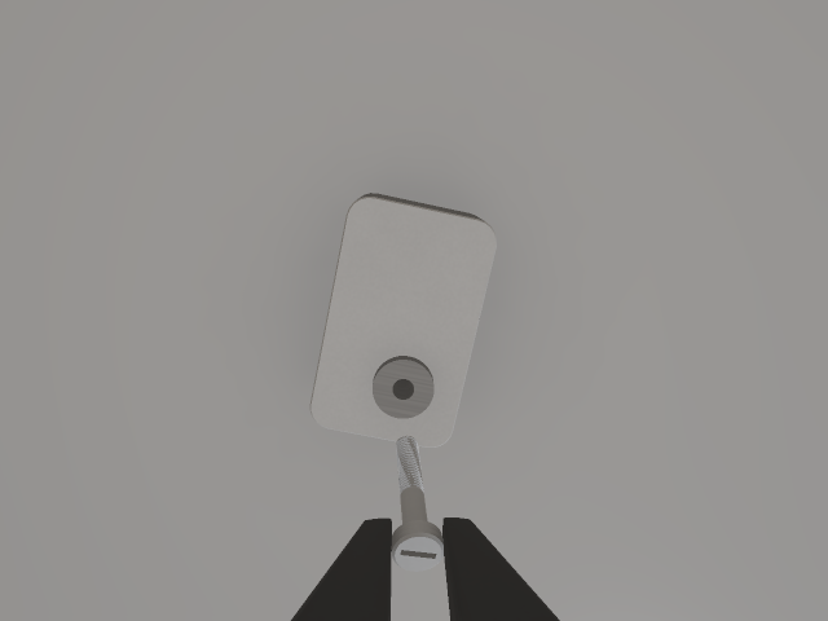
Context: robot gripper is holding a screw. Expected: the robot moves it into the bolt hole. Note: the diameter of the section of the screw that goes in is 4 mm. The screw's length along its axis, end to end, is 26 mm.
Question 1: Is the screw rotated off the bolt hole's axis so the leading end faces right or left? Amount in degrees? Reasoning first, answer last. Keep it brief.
Leading end at (406, 444)
20 mm back along its center line: (415, 525)
If it were straight, that would be at (408, 496)
The difference has a component of 6.4 px right
At about 6.67 px/mm, that's 6.4 / 6.67 = 1.0 mm
Its rear end leans asin(1.0 / 20) = 3° that way, so its leading end points left
Final answer: Left, 3 degrees
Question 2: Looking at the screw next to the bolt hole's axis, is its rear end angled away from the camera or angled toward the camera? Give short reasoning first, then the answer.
Leading end at (406, 444)
20 mm back along its center line: (415, 525)
If it were straight, that would be at (408, 496)
The difference has a component of 31.6 px away from the camera
At about 6.14 px/mm, that's 31.6 / 6.14 = 5.1 mm
Its rear end leans asin(5.1 / 20) = 15° that way, so its leading end points toward the camera
Final answer: Away
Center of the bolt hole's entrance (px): (403, 389)
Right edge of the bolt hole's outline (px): (414, 389)
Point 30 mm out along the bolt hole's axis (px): (404, 442)
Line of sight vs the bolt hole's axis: 18 degrees
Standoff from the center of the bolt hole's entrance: 30.8 mm
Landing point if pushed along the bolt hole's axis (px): (405, 389)
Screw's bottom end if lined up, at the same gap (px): (404, 444)
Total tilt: 15 degrees
